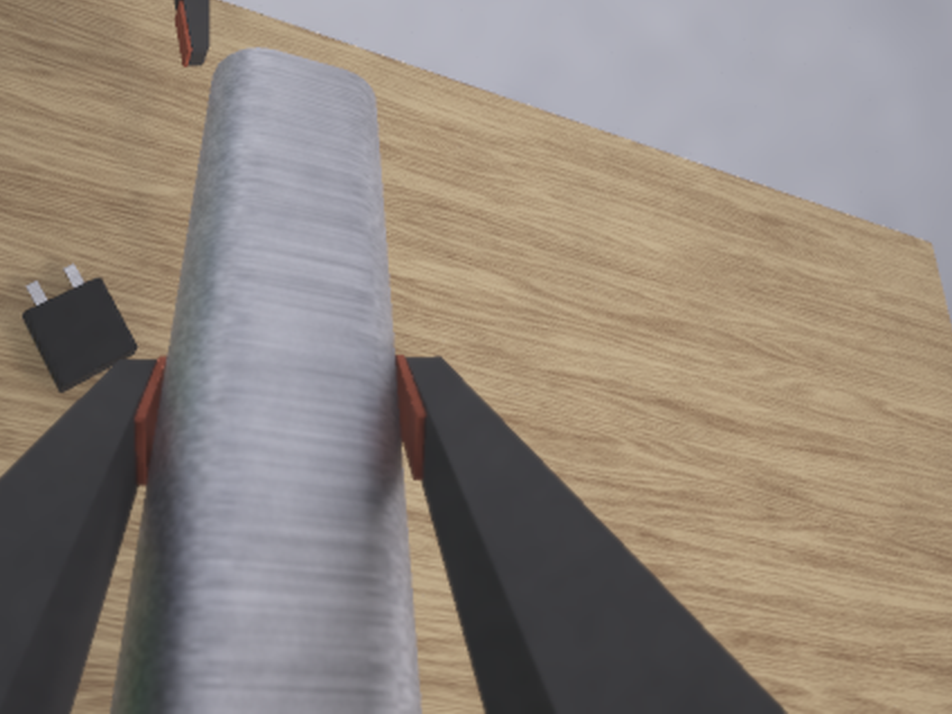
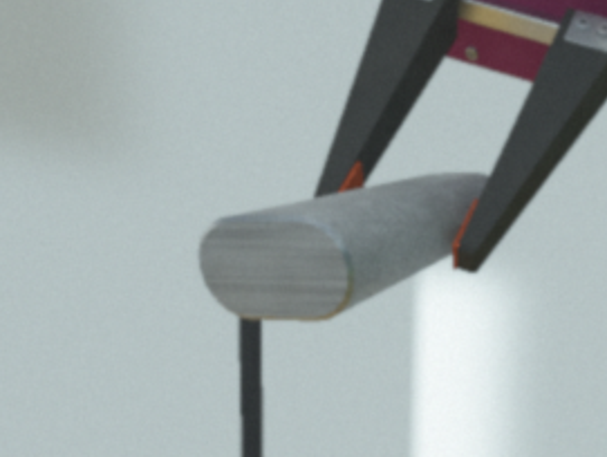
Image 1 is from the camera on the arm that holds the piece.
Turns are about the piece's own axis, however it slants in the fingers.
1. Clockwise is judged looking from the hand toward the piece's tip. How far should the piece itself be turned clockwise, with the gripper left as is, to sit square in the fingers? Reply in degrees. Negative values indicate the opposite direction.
-16
